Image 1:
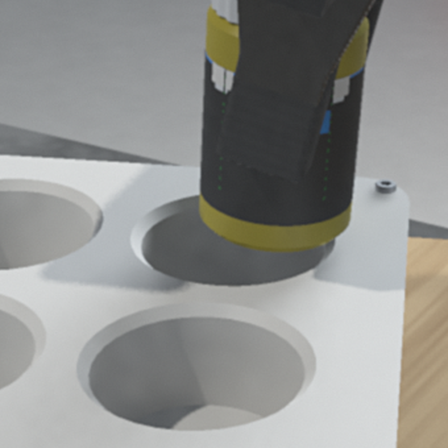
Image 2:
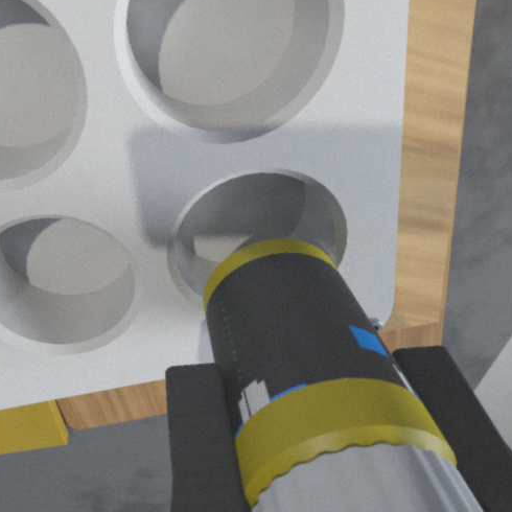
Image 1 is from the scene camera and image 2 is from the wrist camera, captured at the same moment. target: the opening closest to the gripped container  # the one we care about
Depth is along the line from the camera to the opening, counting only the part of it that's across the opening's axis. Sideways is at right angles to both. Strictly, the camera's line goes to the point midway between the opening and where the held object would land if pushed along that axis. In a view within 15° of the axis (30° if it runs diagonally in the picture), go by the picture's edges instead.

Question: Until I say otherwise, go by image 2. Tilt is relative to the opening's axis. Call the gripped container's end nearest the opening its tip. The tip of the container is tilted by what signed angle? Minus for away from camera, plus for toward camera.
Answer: +2.5°

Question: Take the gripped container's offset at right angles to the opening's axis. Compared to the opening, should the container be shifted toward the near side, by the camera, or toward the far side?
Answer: Toward the near side, 8 mm.

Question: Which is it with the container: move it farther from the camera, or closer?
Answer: Move it closer to the camera, 8 mm.

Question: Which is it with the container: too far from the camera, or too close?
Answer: Too far from the camera, 8 mm.
